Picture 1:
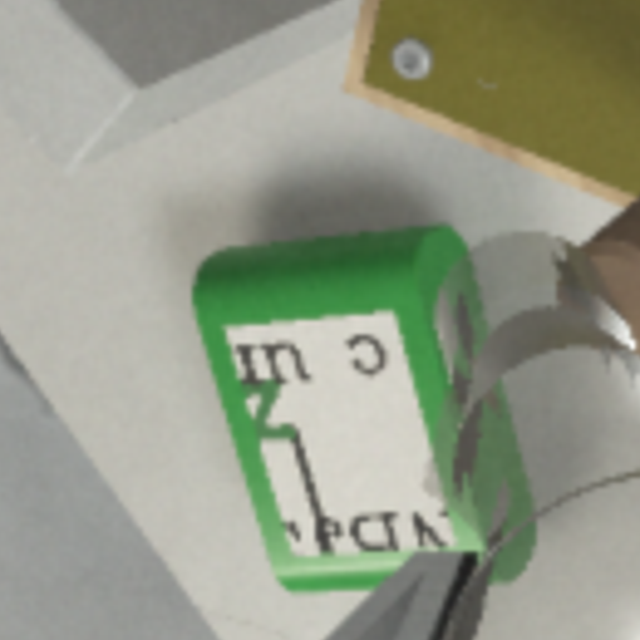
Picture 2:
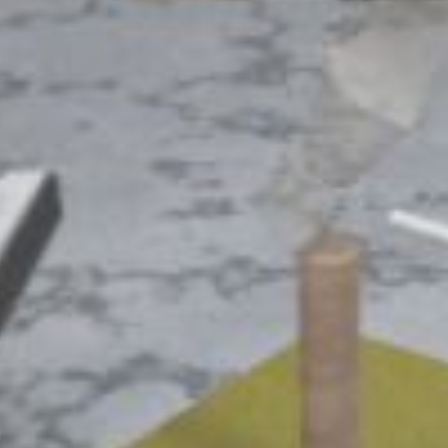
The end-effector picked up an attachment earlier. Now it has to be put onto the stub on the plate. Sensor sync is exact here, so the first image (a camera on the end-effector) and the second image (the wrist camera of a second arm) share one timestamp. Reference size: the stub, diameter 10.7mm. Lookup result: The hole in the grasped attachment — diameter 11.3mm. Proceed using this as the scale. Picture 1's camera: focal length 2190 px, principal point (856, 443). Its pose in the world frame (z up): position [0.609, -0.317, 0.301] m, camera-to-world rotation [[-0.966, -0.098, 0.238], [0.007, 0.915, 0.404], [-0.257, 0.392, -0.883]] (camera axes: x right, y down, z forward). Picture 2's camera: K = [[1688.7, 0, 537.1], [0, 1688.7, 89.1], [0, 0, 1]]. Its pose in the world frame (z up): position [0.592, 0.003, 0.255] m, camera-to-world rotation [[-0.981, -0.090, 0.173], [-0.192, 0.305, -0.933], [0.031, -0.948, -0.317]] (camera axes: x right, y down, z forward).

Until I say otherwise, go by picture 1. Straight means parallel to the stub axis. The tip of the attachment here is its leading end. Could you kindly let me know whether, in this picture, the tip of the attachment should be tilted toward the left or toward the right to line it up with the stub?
The tip should be tilted toward the right.

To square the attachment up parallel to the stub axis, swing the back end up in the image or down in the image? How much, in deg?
up, 2°

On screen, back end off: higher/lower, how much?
Lower, 2°
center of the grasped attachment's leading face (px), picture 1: (523, 312)
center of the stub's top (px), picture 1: (610, 303)
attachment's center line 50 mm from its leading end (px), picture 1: (630, 592)
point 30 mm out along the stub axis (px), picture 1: (465, 440)
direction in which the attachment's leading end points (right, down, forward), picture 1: [-0.27, -0.42, 0.87]
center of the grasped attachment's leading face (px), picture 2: (292, 221)
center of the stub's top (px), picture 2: (328, 245)
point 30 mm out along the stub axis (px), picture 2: (326, 80)
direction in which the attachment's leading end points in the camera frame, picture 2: [-0.52, 0.76, 0.39]
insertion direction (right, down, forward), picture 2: [-0.03, 0.95, 0.32]
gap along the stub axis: 3.8 mm
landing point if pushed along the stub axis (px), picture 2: (292, 242)
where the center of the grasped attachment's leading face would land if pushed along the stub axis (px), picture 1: (540, 297)

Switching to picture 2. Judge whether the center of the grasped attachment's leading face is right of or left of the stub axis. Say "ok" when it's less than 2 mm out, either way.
left

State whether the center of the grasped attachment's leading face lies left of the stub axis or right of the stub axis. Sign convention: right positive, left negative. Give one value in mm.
-6.1

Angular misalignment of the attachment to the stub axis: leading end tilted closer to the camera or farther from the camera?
farther

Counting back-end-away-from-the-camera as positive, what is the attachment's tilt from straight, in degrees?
-13 degrees
